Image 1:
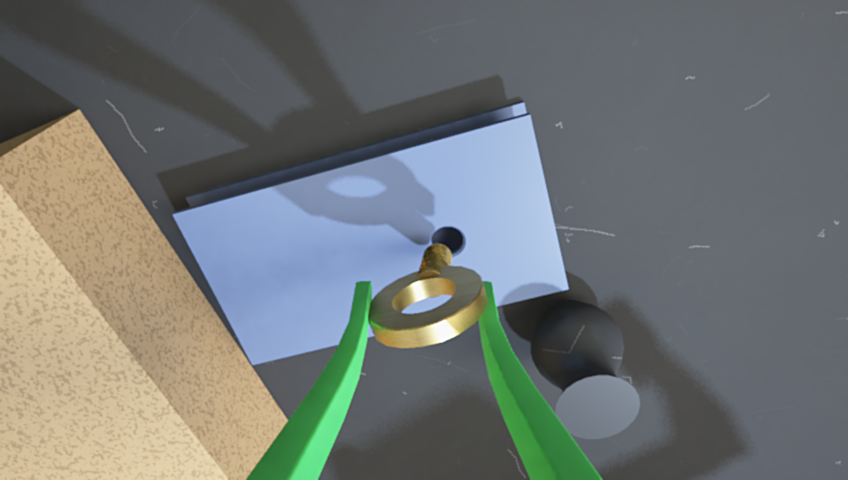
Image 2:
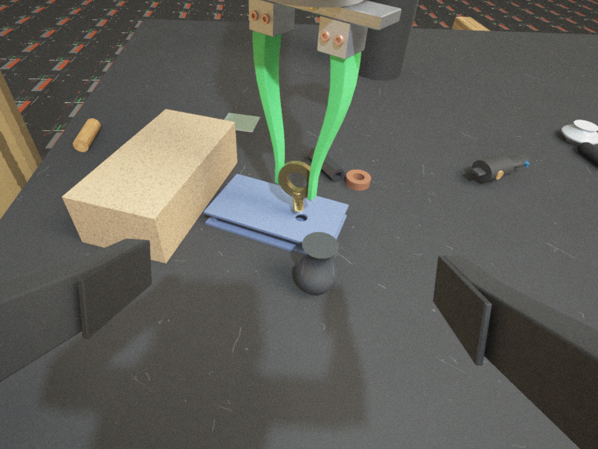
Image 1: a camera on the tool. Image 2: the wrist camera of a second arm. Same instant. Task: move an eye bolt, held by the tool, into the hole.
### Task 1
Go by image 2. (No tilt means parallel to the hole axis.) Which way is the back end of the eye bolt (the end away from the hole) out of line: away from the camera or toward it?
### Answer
Away from the camera
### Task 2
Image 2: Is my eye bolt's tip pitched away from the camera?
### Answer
No.
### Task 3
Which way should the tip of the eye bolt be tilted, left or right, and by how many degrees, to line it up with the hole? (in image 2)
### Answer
Left, 4 degrees
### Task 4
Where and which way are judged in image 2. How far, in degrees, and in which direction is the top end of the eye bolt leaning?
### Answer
4° to the left
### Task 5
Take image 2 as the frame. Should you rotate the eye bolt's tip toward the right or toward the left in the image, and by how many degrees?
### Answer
Toward the left, 4°
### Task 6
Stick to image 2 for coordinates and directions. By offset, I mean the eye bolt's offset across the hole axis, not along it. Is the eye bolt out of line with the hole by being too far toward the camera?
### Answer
No
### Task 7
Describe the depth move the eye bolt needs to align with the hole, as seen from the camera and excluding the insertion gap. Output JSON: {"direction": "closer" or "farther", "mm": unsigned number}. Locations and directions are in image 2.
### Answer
{"direction": "closer", "mm": 0.9}
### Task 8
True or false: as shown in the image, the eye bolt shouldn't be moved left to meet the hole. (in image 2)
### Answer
True
